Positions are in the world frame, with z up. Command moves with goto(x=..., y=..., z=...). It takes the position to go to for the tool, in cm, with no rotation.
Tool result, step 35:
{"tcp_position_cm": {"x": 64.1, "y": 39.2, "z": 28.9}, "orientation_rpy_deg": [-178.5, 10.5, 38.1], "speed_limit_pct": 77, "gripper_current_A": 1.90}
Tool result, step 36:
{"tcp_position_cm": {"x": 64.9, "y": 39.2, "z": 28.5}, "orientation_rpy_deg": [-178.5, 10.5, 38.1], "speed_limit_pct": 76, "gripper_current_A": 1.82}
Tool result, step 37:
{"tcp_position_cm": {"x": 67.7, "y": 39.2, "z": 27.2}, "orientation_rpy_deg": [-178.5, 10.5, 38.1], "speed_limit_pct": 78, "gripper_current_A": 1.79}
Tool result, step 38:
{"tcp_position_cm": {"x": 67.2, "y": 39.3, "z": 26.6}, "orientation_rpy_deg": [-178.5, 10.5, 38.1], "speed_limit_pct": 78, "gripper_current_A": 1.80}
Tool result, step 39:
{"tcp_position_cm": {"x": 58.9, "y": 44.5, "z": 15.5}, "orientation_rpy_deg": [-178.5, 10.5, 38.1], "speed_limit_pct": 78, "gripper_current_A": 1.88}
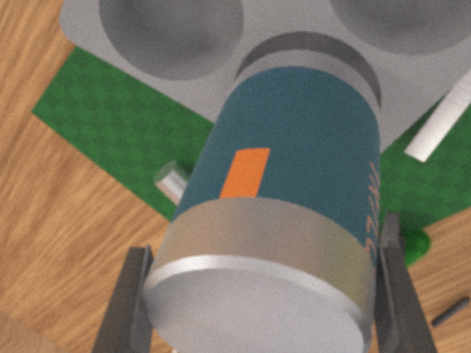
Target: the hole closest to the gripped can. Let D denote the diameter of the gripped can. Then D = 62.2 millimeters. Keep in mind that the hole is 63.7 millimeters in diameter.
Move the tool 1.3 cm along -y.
goto(x=58.9, y=43.2, z=15.5)
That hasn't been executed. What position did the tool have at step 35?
{"x": 64.1, "y": 39.2, "z": 28.9}
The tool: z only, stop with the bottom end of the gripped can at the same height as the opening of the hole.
goto(x=58.9, y=44.5, z=14.3)
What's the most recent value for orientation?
[-178.5, 10.5, 38.1]
